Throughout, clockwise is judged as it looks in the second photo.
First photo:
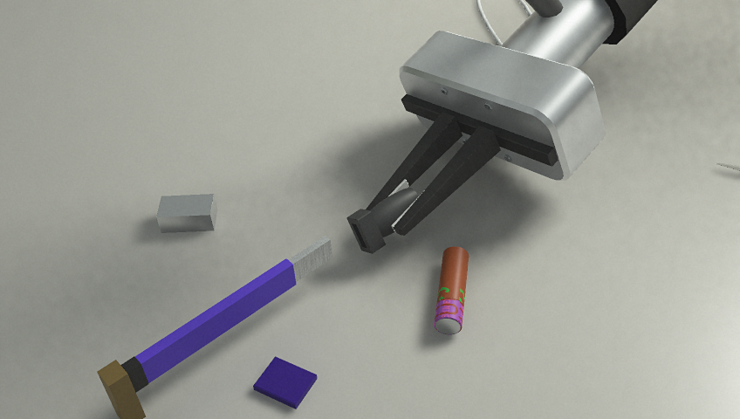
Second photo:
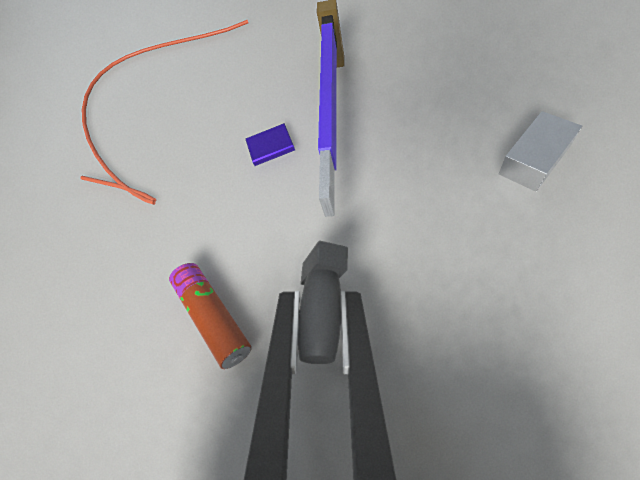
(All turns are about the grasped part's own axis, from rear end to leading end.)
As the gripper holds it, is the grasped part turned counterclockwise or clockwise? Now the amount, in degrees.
Clockwise, 19°
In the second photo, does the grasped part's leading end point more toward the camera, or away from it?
Away
